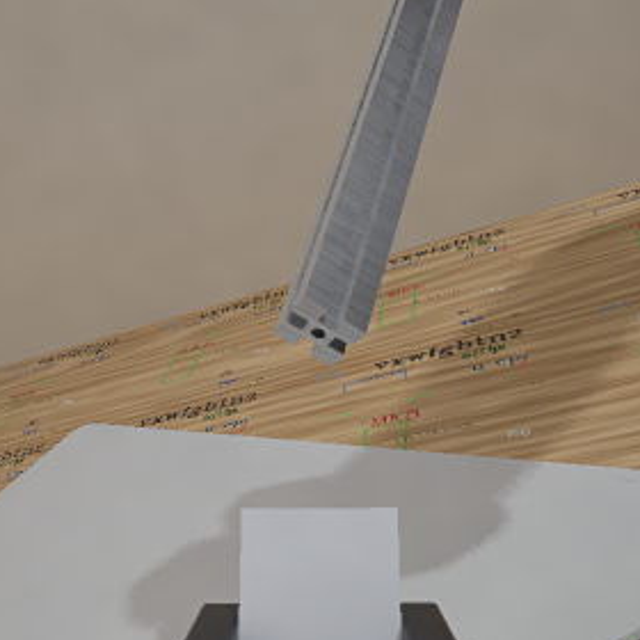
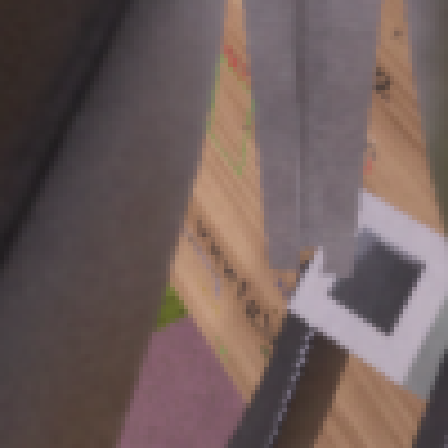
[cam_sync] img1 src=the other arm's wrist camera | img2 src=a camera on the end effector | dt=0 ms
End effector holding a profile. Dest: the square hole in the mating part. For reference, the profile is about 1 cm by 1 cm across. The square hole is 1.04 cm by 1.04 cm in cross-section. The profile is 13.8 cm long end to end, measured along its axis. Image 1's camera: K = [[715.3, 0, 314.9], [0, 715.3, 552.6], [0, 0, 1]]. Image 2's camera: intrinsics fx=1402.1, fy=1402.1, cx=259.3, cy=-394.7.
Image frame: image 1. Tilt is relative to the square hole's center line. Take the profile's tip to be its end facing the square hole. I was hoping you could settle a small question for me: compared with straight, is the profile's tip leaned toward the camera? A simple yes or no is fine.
Yes
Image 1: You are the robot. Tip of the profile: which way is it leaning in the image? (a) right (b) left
b
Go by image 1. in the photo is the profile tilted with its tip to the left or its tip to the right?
left
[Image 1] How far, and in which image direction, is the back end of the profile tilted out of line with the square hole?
15° to the right
